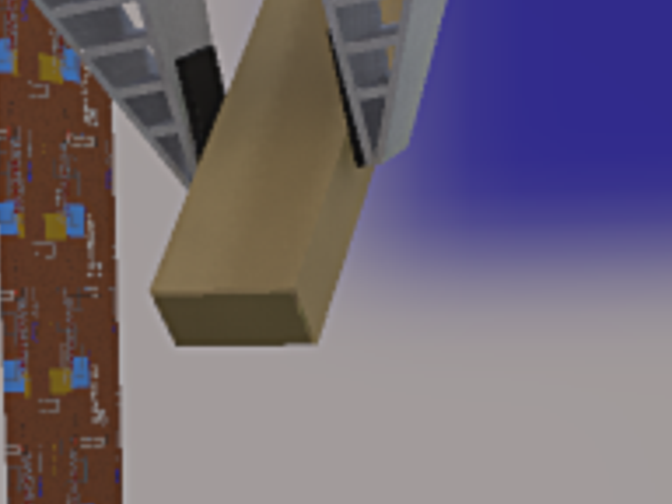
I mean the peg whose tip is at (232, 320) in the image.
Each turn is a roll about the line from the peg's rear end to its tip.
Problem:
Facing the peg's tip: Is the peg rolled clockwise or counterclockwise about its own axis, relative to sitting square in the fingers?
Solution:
Clockwise

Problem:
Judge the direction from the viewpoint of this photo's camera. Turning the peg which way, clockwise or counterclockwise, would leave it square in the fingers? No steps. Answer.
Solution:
Counterclockwise

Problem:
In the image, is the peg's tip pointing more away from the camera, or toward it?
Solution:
Toward
